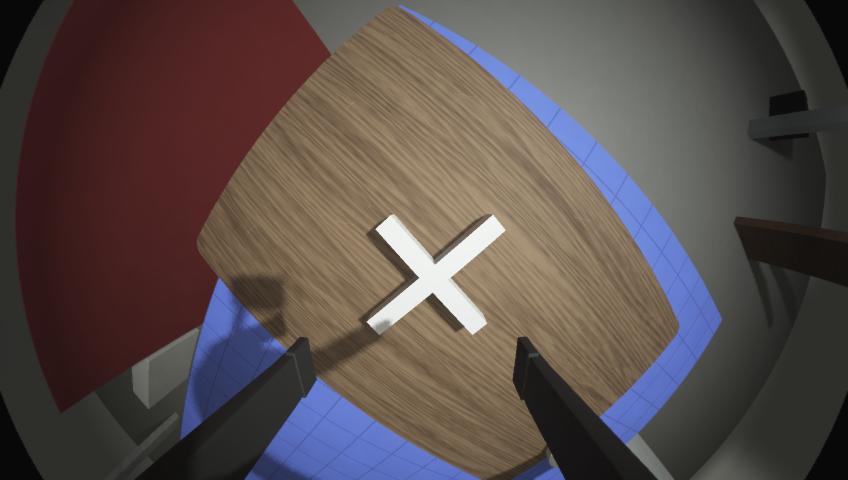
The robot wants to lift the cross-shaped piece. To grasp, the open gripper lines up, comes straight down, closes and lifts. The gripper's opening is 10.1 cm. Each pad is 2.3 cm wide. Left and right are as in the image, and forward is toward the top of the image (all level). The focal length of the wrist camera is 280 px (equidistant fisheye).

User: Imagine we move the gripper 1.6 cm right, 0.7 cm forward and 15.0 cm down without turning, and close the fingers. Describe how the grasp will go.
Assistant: It's held firmly, and lifts cleanly.

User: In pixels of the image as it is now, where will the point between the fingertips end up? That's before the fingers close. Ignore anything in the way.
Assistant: [437, 272]

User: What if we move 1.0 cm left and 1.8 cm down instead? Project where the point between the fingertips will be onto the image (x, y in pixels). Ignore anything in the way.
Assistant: [395, 346]

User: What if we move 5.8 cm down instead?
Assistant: [416, 317]

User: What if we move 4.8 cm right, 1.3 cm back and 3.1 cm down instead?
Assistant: [494, 353]

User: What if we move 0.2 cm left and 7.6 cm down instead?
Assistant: [415, 307]
